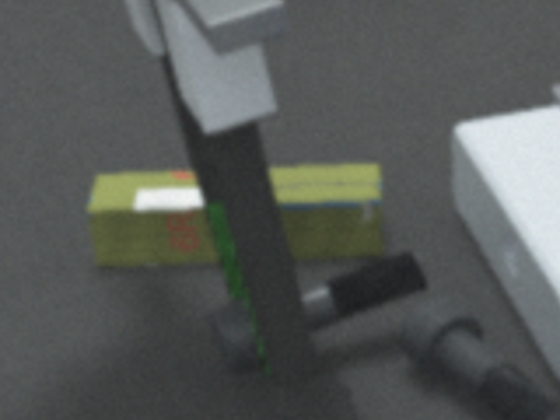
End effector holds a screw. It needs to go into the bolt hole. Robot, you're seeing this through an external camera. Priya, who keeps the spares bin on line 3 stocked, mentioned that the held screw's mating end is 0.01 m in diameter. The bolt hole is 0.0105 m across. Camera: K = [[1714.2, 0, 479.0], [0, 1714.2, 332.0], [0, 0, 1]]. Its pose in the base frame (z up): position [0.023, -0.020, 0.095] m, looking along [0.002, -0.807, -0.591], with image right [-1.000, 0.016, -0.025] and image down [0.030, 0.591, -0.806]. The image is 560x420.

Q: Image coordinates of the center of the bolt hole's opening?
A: (509, 251)
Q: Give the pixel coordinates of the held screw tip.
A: (418, 269)
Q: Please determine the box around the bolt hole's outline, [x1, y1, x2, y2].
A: [501, 228, 517, 275]
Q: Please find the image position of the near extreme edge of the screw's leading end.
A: (423, 268)
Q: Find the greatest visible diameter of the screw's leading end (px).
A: 44
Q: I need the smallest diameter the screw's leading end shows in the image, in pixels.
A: 10
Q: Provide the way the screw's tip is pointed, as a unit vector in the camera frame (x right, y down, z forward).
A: [0.91, -0.34, 0.24]
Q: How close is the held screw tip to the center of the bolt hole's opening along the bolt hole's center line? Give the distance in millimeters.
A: 20.7 mm
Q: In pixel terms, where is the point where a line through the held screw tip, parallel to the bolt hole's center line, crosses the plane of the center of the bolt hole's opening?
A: (509, 251)
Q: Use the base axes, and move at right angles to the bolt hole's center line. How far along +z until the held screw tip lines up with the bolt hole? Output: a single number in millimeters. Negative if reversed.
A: 0.1
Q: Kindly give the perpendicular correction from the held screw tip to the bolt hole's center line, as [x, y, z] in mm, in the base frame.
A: [-0.1, 0.2, 0.1]
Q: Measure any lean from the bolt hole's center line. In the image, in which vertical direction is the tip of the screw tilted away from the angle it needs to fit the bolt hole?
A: Up
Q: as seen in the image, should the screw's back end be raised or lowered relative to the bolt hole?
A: it should be raised.
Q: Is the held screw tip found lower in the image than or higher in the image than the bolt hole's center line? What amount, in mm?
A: 0.0 mm
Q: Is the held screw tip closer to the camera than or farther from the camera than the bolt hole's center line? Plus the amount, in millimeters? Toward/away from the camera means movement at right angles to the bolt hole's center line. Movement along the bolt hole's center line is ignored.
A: Unclear from this view: somewhere between 10.0 mm closer and 3.0 mm farther. A closer look or another angle would help.
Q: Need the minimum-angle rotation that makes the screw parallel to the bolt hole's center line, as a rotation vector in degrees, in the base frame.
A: [2, -6, -6]
